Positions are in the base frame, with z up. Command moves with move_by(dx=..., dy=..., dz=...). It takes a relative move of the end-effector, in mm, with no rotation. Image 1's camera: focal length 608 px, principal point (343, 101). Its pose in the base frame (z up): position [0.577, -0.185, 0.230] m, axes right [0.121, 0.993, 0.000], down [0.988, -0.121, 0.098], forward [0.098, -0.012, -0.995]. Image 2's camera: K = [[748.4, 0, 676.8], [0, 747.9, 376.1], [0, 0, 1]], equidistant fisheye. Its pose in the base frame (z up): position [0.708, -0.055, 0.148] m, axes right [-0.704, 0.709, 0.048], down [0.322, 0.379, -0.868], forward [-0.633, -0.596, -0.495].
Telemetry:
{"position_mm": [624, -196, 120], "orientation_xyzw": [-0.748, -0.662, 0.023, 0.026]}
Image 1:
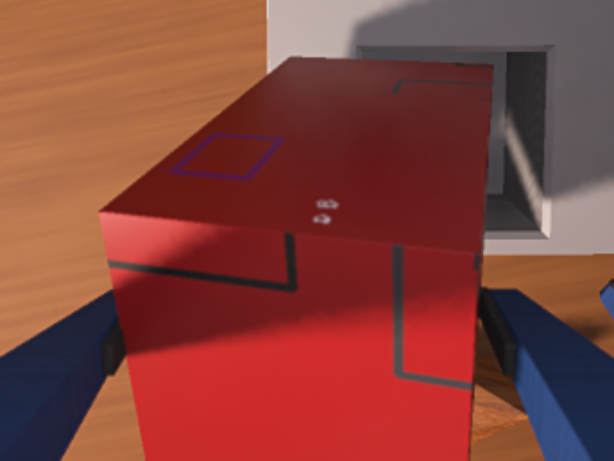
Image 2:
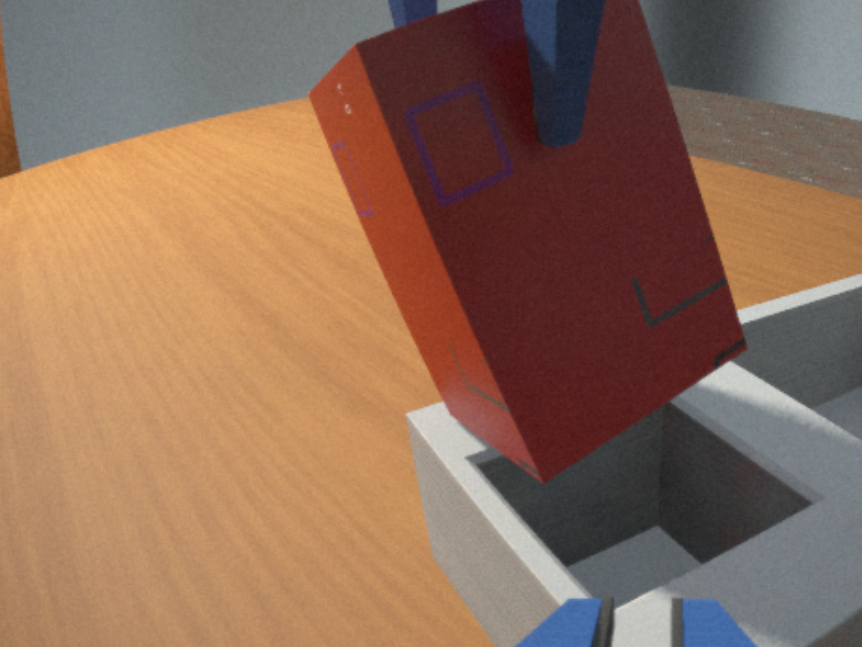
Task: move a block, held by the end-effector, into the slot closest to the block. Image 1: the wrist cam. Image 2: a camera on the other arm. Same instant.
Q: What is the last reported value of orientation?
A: [-0.748, -0.662, 0.023, 0.026]
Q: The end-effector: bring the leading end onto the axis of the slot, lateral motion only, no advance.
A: move_by(dx=2, dy=22, dz=0)
